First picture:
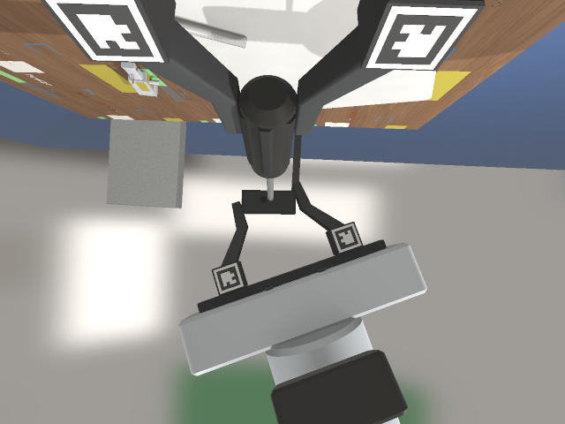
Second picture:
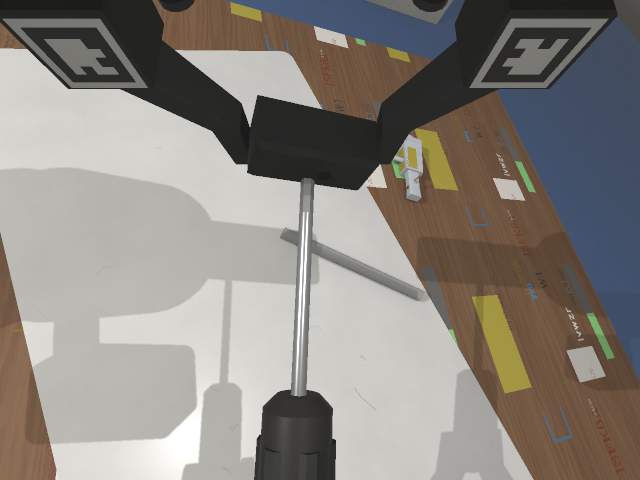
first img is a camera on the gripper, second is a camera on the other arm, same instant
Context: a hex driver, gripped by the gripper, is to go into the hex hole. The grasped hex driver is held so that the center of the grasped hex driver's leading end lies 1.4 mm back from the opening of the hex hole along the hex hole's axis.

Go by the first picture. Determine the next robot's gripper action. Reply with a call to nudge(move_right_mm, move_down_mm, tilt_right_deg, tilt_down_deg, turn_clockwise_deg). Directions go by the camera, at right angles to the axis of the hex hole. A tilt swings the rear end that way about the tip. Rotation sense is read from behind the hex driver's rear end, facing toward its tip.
nudge(-4.8, 0.6, -1, 11, 17)
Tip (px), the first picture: x=270, y=198
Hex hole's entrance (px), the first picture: x=263, y=199
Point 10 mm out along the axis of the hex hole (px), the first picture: x=262, y=198
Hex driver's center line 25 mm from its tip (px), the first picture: x=270, y=185
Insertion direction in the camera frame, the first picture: [-0.02, 0.04, 1.00]
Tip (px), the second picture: x=307, y=179
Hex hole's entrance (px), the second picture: x=324, y=176
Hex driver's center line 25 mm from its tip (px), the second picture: x=303, y=268
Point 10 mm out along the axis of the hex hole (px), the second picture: x=326, y=207
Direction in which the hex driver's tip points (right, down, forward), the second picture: [0.03, -0.98, 0.21]
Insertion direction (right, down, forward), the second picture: [-0.04, -0.92, 0.39]
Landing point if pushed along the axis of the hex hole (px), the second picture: x=307, y=175
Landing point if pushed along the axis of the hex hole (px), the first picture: x=270, y=198
